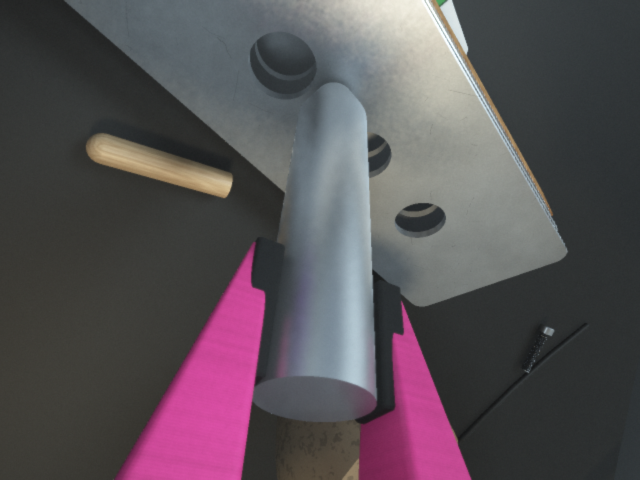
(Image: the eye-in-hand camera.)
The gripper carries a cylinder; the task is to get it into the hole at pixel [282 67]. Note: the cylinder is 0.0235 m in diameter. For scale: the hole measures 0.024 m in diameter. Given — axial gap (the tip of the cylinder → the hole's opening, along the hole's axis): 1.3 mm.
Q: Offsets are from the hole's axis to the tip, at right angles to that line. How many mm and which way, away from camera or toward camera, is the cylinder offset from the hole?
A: 8 mm away from the camera.
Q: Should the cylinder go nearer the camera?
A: Yes
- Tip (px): [333, 100]
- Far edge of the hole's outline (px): [279, 99]
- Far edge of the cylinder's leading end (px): [330, 117]
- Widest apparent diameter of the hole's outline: 72 px
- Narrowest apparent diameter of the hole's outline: 65 px
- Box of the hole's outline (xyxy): [248, 31, 316, 99]
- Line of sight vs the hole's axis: 27°
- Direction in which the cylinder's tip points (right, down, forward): [0.06, -0.75, 0.66]
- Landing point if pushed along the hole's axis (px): [333, 98]
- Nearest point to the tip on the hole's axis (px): [281, 69]
